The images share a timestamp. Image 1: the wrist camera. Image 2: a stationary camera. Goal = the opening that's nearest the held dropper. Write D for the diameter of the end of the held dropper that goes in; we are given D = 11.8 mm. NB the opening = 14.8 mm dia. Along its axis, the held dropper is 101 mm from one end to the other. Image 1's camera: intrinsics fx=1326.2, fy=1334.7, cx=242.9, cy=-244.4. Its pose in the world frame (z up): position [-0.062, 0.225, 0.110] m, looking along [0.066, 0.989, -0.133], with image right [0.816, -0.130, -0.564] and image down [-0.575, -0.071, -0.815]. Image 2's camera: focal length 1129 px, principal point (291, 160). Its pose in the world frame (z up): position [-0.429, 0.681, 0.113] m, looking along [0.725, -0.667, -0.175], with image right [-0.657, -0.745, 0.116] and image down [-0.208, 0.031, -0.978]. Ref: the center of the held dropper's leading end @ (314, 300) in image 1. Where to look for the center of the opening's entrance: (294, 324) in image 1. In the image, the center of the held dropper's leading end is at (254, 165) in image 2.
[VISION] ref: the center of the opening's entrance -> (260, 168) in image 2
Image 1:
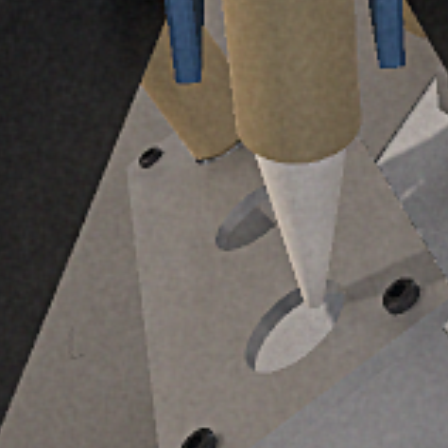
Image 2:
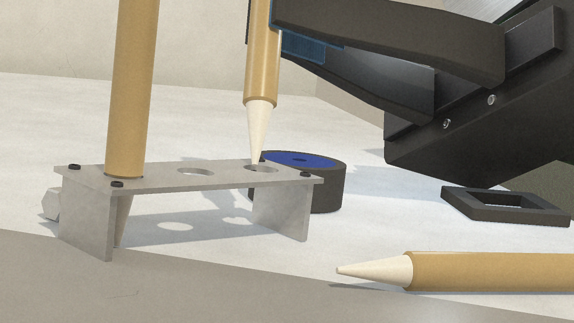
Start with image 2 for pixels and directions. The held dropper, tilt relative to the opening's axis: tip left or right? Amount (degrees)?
2° right

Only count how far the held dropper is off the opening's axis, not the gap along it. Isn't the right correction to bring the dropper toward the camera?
Yes

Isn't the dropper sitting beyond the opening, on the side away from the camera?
Yes

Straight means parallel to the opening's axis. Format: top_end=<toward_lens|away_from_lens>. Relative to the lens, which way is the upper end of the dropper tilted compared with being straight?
top_end=away_from_lens

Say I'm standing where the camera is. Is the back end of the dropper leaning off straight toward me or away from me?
Away
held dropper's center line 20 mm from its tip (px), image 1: (303, 174)
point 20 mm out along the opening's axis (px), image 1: (203, 199)
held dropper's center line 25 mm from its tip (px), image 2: (259, 110)
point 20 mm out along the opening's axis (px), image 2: (266, 120)
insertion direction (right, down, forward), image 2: [-0.12, 0.98, 0.18]
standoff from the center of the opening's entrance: 0.7 mm
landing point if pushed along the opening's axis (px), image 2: (254, 166)
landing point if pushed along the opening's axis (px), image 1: (317, 305)
